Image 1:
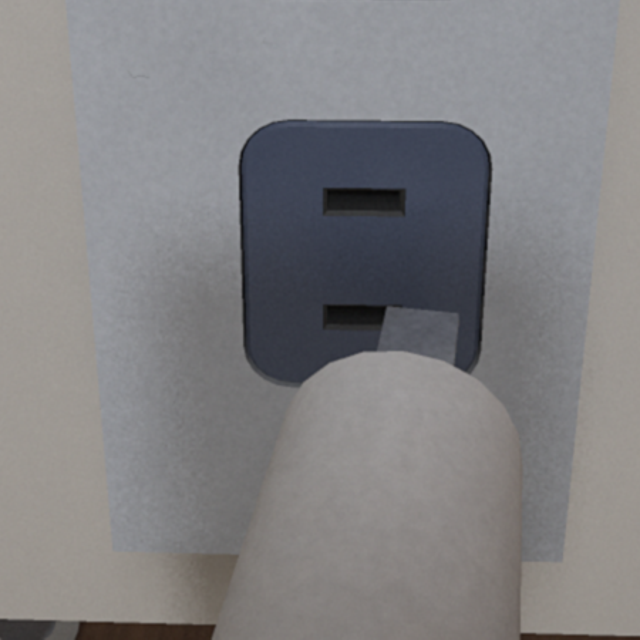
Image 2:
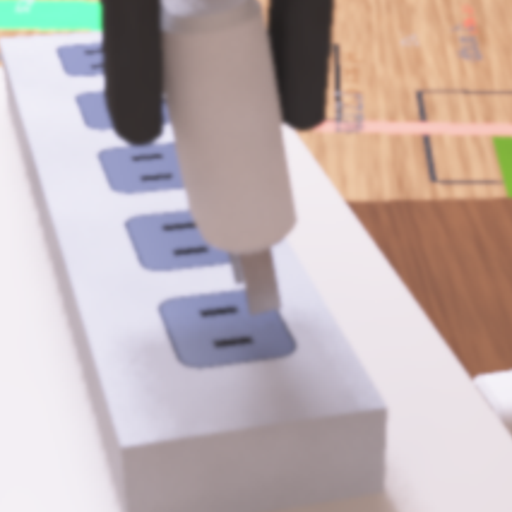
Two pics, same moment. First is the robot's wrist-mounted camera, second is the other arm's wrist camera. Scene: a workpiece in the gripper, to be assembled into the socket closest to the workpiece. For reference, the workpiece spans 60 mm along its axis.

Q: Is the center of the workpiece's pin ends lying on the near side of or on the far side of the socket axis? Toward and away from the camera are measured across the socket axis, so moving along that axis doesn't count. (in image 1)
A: far side
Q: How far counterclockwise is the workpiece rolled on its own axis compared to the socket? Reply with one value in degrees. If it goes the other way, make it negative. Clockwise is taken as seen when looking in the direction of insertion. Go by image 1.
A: 0
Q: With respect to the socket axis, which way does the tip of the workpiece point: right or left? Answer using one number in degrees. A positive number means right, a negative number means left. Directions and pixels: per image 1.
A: 9
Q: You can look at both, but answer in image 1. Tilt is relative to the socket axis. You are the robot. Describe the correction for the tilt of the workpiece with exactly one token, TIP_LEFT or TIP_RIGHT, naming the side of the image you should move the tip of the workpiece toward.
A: TIP_LEFT
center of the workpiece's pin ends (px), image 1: (420, 374)
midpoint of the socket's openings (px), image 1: (363, 261)
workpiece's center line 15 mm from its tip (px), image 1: (402, 488)
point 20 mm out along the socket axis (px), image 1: (366, 387)
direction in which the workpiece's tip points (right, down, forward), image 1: [0.19, -0.36, 0.91]
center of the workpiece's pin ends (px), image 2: (257, 295)
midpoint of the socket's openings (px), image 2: (226, 326)
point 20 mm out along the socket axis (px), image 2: (223, 235)
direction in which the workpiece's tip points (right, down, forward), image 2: [0.11, 0.80, 0.60]
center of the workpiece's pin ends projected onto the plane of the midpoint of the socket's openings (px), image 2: (258, 338)
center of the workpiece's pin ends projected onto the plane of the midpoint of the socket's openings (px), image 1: (414, 317)
